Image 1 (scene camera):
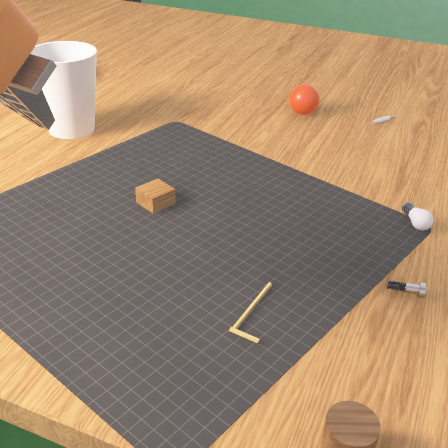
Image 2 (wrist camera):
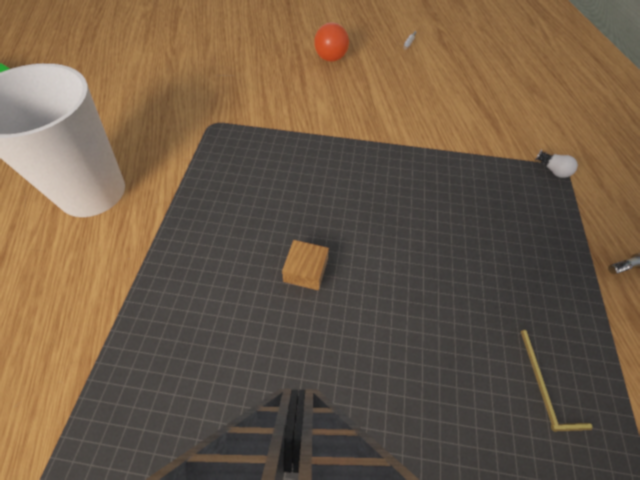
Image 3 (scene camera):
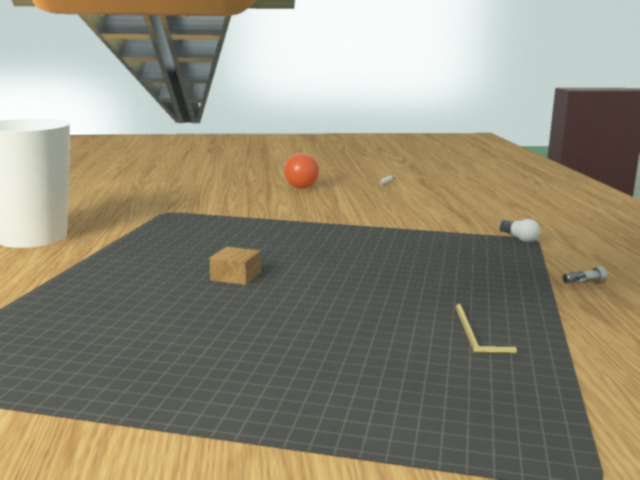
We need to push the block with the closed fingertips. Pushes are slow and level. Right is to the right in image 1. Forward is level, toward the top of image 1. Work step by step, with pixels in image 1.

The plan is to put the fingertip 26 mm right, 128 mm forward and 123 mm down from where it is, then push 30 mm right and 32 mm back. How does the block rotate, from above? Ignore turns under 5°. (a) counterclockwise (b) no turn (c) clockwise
Center of mass: [155, 195]
Path: [120, 181] to [146, 198]
Looking along the push, its line passes 11 mm right of the center of mass.
Pushing on the right turns it counterclockwise.
Answer: a
